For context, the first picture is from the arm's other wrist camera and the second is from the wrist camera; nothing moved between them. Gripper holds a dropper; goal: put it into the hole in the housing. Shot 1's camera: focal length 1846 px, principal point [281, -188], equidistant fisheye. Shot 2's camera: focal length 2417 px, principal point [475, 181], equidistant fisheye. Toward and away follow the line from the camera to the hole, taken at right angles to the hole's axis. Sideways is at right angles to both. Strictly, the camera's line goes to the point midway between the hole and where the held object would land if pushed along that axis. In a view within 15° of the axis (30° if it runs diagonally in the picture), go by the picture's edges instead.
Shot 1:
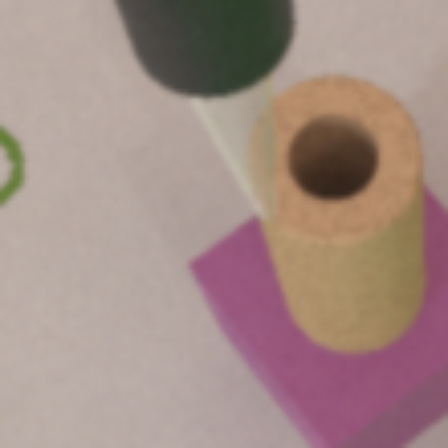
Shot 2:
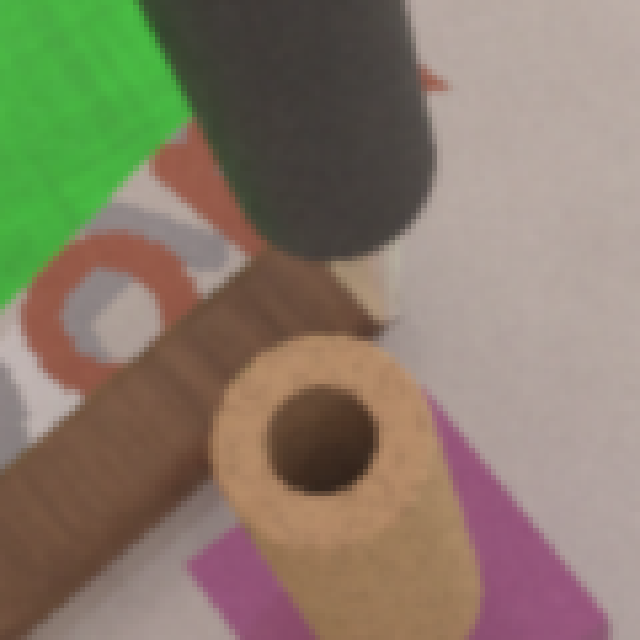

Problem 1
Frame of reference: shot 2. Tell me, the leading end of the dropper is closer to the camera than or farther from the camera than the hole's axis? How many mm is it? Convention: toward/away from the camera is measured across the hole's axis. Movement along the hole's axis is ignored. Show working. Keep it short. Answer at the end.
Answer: Shot 2: tip at [384, 312], hole at [321, 440]
Shot 1: tip at [267, 211], hole at [333, 157]
Let g be the gap along the axis, d the offset away from shot 2's camera, and s the offset to the right in shot 2
s ≈ 7.3 mm
In shot 2 it looks 6.0 mm out along the axis: 0.31 g + 0.95 d - 0.07 s = 6.0
In shot 1 it looks -3.6 mm out along the axis: 0.3 g - 0.93 d - 0.2 s = -3.6
Solving: g = 7.0 mm, d = 4.6 mm
Answer: 4.6 mm farther
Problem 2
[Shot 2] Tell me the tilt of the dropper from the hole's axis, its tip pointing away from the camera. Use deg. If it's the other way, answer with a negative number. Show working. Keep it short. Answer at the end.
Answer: If it were straight, the dropper would be seen about 20° from end-on
It's seen about 14° from end-on
Its upper end leans 20 - 14 = 6° closer to the camera, so its tip points farther from the camera
Answer: 6
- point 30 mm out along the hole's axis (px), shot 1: [312, 34]
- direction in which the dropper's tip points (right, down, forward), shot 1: [0.10, 0.55, 0.83]
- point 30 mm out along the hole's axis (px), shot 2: [253, 296]
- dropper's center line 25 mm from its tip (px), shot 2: [349, 210]
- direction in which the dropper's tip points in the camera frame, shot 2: [0.05, 0.29, 0.96]
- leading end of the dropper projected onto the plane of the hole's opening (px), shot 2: [395, 345]
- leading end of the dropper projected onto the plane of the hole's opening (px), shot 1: [274, 233]
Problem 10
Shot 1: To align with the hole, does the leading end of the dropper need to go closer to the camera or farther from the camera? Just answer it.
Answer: farther
